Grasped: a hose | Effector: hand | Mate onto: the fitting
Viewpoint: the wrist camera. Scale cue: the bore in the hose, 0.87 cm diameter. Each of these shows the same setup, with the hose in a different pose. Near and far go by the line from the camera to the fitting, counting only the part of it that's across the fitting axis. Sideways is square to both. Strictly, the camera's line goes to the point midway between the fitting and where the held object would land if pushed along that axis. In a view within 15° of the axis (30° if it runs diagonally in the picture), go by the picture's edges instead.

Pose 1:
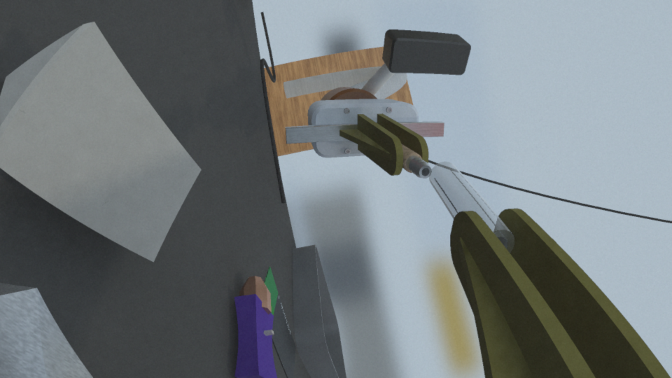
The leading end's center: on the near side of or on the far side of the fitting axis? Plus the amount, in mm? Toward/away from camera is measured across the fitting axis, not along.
3.9 mm to the far side
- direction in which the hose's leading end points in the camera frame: [-0.02, -0.45, 0.89]

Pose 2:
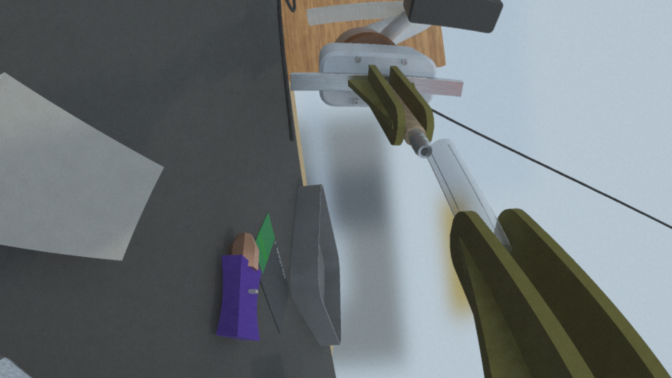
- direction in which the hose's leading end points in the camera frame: [-0.10, -0.70, 0.71]

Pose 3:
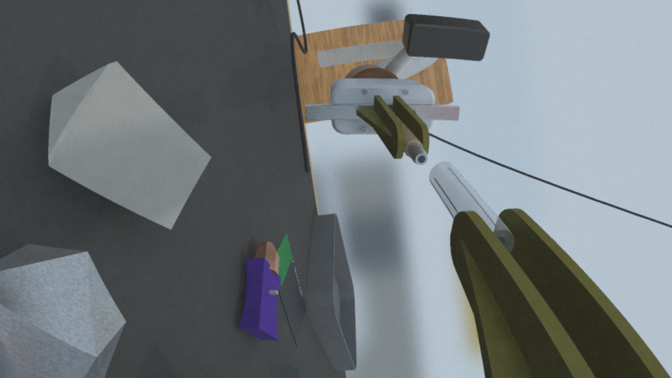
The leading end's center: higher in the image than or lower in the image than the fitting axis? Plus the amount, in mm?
0.2 mm higher
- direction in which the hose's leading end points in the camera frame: [-0.02, -0.45, 0.89]

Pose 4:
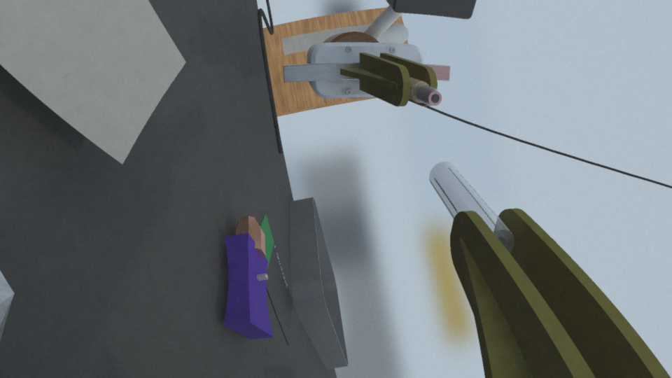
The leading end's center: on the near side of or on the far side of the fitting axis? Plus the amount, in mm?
20.8 mm to the far side
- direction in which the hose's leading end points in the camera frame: [-0.02, -0.45, 0.89]

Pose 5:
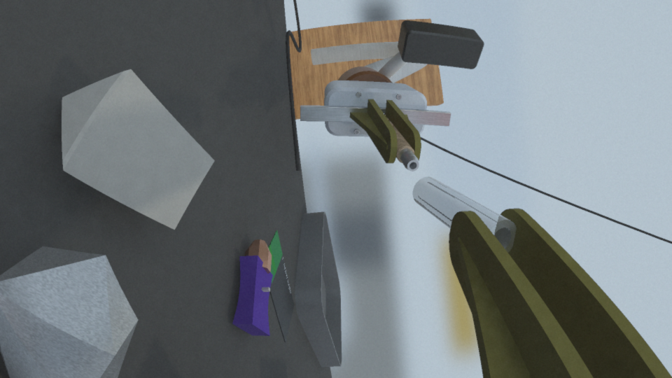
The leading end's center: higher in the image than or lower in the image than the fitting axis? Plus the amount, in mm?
1.1 mm lower
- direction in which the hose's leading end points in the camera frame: [-0.19, -0.28, 0.94]

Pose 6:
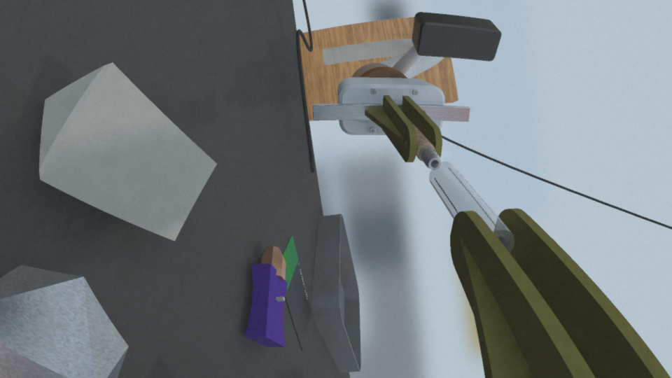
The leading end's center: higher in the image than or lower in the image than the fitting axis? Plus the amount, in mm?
0.1 mm lower
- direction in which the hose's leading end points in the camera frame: [-0.02, -0.45, 0.89]

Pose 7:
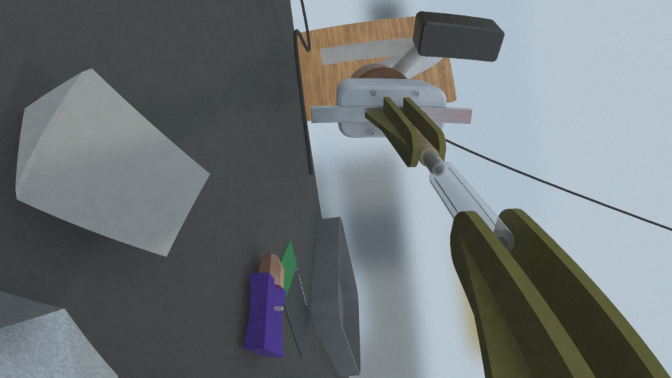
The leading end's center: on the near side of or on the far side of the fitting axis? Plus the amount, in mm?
0.0 mm
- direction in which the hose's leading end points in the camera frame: [-0.02, -0.45, 0.89]

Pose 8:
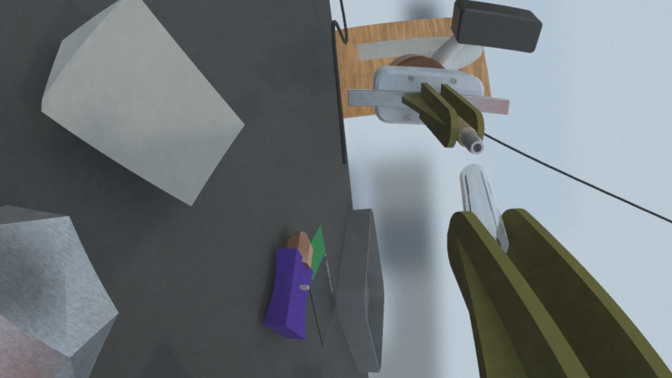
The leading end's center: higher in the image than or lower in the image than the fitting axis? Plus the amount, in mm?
13.1 mm lower
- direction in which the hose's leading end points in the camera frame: [0.30, -0.43, 0.85]
